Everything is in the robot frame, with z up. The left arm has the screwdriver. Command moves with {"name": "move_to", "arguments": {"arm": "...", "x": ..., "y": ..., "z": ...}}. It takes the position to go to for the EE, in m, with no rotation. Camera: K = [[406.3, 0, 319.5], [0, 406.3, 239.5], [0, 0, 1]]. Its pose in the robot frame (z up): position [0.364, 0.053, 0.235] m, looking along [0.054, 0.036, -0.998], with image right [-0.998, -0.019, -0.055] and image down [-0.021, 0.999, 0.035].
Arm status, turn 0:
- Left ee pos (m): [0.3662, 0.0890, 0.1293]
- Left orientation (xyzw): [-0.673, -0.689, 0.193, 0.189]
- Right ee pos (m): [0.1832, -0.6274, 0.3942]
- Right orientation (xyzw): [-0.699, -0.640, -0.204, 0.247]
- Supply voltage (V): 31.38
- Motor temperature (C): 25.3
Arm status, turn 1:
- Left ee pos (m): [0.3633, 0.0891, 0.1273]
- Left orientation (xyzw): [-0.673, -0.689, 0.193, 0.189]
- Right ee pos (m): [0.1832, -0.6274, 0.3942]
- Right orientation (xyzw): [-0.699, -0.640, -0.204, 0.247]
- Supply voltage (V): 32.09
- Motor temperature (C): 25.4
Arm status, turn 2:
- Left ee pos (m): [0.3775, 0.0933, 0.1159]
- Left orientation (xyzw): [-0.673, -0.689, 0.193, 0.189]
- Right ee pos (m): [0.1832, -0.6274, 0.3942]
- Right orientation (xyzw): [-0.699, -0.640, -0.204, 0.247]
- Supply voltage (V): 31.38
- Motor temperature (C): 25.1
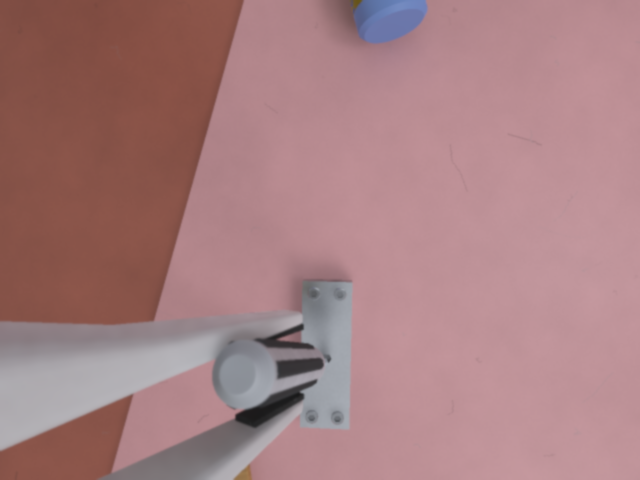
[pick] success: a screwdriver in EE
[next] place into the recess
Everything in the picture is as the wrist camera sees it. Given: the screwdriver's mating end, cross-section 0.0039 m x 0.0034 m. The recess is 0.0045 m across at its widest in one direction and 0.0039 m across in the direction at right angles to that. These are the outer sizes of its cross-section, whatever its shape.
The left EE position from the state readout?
[0.3775, 0.0933, 0.1159]
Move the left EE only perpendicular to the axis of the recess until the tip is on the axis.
{"name": "move_to", "arguments": {"arm": "left", "x": 0.3765, "y": 0.0933, "z": 0.1159}}
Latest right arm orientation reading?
[-0.699, -0.640, -0.204, 0.247]
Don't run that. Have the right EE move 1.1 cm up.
{"name": "move_to", "arguments": {"arm": "right", "x": 0.1832, "y": -0.6274, "z": 0.4052}}
